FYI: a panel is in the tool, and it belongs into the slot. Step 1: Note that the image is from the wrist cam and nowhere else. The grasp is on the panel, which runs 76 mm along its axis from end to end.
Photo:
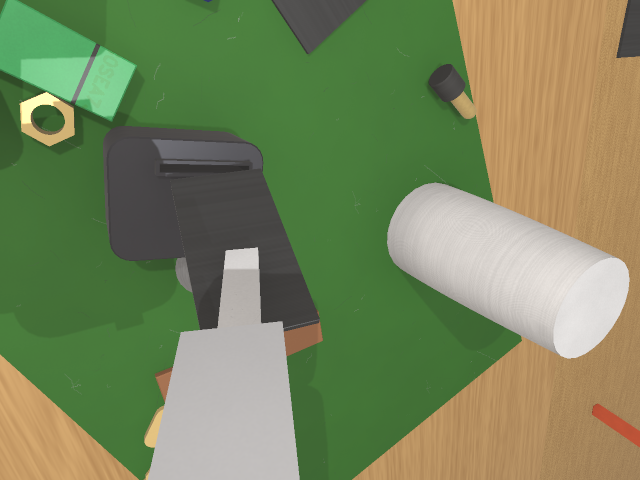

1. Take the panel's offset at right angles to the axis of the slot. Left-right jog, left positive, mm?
1.9 mm

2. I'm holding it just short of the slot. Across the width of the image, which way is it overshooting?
To the right.

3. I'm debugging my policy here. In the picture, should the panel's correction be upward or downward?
Upward

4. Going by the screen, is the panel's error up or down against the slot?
The error is down on the screen.

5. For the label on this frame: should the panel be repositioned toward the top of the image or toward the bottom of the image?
Top

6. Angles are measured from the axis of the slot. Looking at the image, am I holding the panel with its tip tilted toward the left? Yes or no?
No

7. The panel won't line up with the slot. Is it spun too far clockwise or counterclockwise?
It's spun 11° too far counterclockwise.

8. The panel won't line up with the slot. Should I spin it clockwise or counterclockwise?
Spin it 11° clockwise.

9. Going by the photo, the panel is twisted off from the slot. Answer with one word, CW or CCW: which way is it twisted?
CCW

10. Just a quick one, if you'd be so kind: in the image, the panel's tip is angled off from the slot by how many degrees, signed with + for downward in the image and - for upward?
-28°

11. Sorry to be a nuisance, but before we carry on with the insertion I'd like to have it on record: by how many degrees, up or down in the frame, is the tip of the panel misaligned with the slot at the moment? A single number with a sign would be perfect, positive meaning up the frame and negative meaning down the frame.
+28°
